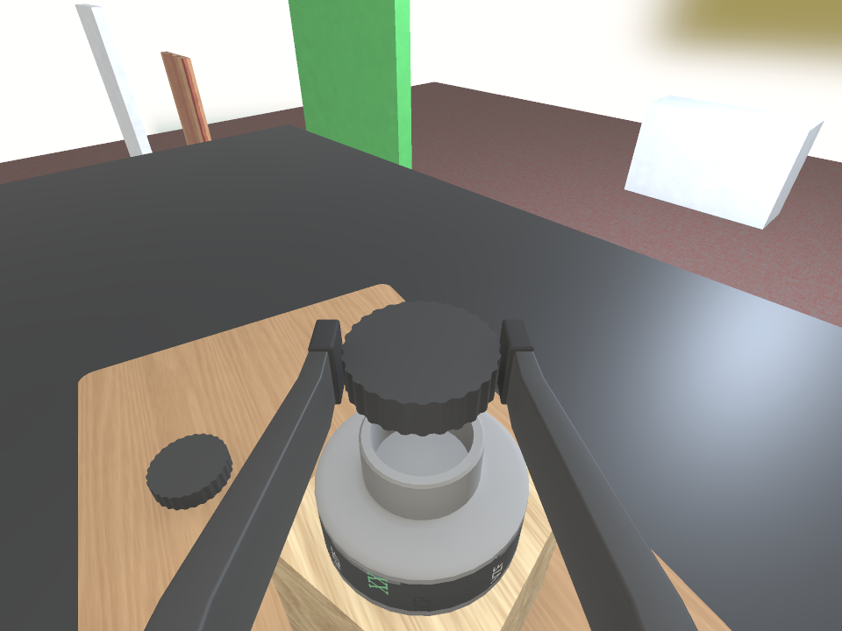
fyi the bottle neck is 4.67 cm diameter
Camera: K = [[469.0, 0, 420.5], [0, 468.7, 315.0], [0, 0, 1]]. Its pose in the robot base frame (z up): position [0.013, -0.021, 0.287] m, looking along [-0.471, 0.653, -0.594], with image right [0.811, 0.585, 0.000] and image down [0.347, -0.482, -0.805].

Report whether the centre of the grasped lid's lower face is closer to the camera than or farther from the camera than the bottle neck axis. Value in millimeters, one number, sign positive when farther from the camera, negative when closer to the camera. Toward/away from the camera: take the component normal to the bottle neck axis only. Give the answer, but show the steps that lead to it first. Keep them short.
Leading end at [421, 375], bottle neck at [421, 431]
Gap along the axis ≈ 23.8 mm
Pushed straight on, it lands at [421, 421]
Its miss has a component of 9.5 px farther from the camera
Scale that way ≈ 2.1 px/mm
Offset = 9.5 / 2.1 = 4.5 mm
Final answer: 4.5

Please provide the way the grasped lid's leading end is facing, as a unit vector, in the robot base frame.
[0.00, 0.00, -1.00]

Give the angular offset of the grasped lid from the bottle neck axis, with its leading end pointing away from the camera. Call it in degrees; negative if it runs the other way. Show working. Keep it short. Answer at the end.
Leading end at [421, 375]
10 mm back along its center line: [421, 354]
If it were straight, that would be at [421, 354]
The difference has a component of 0.0 px closer to the camera
At about 1.97 px/mm, that's 0.0 / 1.97 = 0.0 mm
Its top leans asin(0.0 / 10) = 0° that way
Final answer: 0

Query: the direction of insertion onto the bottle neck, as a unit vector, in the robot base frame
[0.00, 0.00, -1.00]

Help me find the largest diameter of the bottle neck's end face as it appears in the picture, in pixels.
121 px

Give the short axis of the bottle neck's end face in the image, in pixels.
96 px

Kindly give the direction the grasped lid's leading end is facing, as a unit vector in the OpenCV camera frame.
[0.00, 0.80, 0.59]

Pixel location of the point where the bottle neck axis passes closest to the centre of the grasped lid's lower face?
[421, 385]
